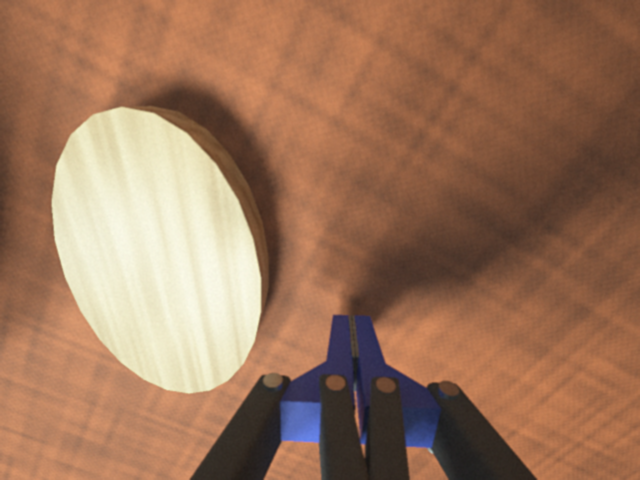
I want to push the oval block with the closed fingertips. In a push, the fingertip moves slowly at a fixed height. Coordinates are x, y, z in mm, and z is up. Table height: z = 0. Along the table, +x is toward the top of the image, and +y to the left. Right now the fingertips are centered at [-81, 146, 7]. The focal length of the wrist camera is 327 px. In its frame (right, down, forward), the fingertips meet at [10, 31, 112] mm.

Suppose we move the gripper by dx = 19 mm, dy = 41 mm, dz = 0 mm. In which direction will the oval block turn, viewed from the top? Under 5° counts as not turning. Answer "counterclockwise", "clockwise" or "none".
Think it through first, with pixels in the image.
The push goes from [350, 331] to [223, 281].
In the image, it goes mostly left.
The center of mass is at [172, 266].
The push's line passes through the center of mass.
Pushing left, through the center of mass, slides it with almost no turn.
Answer: none

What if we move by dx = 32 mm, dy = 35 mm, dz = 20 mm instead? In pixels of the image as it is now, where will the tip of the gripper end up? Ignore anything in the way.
[218, 278]

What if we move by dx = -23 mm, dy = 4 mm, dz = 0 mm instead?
[336, 382]
